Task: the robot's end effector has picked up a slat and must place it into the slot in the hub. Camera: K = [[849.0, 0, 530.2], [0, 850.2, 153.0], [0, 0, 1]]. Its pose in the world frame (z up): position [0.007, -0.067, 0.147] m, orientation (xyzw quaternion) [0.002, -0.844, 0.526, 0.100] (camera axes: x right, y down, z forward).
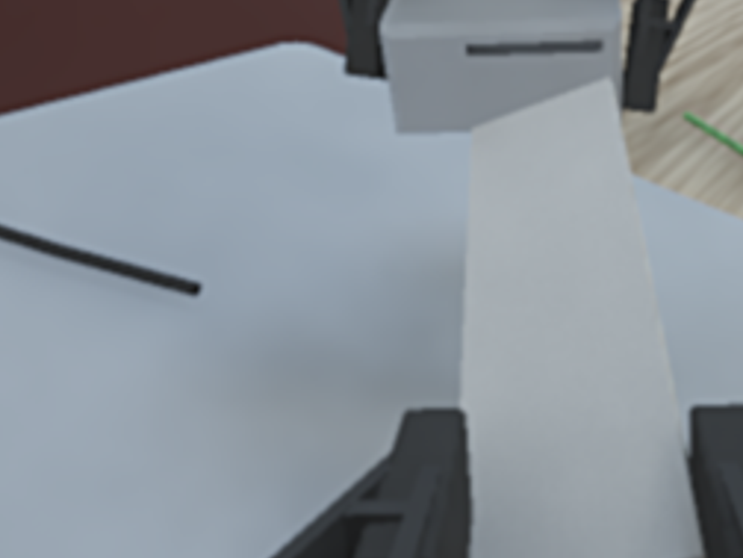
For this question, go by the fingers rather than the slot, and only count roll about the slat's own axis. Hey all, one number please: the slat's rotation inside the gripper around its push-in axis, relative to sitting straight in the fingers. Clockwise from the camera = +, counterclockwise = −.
-20°
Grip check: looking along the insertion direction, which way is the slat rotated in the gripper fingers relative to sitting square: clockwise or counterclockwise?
Counterclockwise
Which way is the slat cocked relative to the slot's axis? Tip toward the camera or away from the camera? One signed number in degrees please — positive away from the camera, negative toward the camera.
-5
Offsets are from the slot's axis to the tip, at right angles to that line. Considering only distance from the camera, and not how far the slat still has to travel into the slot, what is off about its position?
It is too far from the camera
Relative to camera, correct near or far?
Near
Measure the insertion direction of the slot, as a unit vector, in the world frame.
[-0.11, -0.99, 0.11]
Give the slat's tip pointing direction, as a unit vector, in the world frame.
[-0.04, -0.98, 0.19]
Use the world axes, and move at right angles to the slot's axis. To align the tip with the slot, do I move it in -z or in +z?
+z
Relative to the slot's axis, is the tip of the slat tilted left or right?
left
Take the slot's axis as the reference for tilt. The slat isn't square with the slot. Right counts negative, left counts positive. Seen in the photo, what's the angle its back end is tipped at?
-3°
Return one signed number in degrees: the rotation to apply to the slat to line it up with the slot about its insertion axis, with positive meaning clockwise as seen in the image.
20
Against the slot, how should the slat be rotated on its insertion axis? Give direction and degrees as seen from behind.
Clockwise 20°
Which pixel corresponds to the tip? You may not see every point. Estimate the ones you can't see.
(541, 107)
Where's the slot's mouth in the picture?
(534, 48)
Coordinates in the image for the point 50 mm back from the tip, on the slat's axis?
(557, 318)
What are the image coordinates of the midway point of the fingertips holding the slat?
(578, 471)
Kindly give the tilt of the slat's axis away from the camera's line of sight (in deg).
34°
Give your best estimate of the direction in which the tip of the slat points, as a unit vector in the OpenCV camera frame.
[-0.03, -0.60, 0.80]
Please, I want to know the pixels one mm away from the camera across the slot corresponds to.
4.6
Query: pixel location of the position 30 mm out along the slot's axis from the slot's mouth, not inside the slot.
(530, 123)
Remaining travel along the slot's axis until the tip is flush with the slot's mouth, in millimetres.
19.8 mm
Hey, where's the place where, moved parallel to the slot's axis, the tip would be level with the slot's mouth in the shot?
(542, 60)
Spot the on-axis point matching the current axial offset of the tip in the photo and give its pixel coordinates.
(531, 94)
